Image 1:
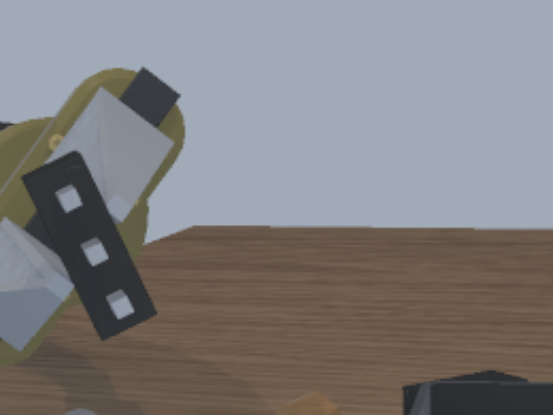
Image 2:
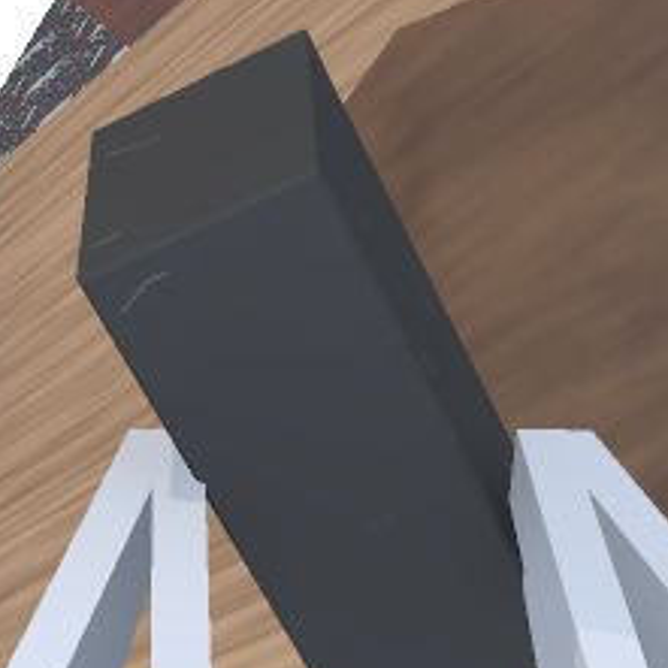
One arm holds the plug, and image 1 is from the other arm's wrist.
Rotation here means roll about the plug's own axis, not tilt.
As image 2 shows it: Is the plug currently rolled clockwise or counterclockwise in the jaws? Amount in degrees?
counterclockwise, 27.5°

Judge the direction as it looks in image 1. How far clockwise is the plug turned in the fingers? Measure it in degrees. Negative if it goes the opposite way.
27.5
